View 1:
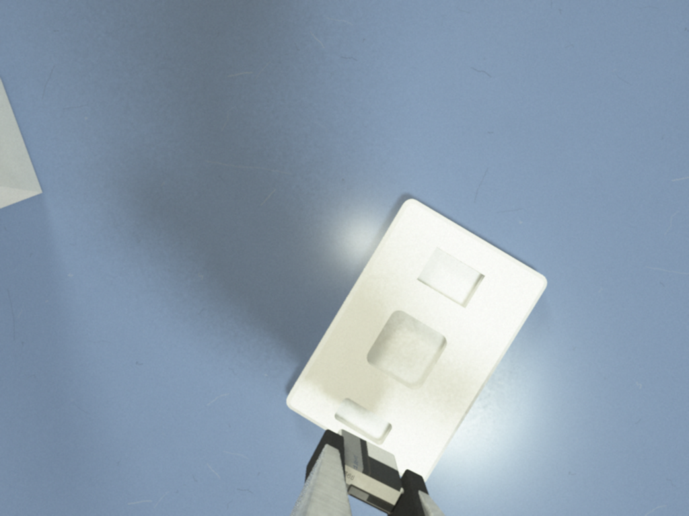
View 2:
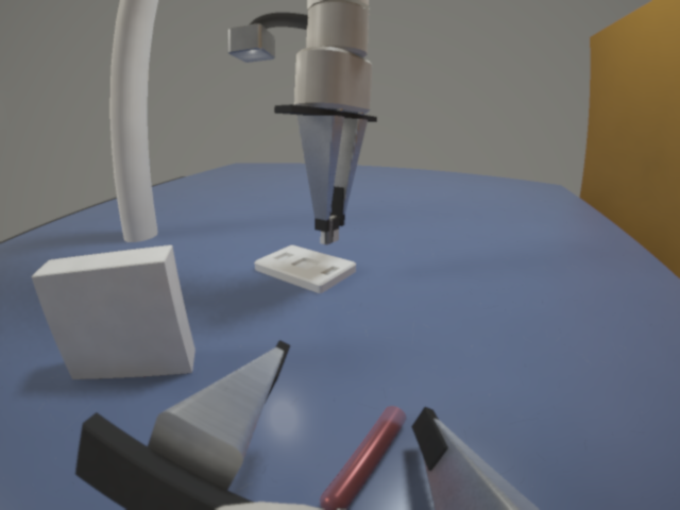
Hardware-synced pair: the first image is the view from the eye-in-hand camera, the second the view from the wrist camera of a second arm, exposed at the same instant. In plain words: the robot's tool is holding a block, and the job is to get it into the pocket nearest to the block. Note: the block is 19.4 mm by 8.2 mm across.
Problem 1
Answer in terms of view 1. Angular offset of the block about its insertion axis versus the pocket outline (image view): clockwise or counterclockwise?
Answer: counterclockwise
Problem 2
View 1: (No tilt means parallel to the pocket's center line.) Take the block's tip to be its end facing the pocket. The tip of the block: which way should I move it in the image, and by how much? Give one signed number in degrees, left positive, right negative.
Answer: -3°
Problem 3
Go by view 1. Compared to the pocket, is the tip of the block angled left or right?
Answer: Left.
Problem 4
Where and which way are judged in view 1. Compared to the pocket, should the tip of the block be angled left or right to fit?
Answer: Right.
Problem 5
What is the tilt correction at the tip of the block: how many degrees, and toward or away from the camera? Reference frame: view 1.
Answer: 2° away from the camera
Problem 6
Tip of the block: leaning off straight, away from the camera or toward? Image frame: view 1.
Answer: Toward
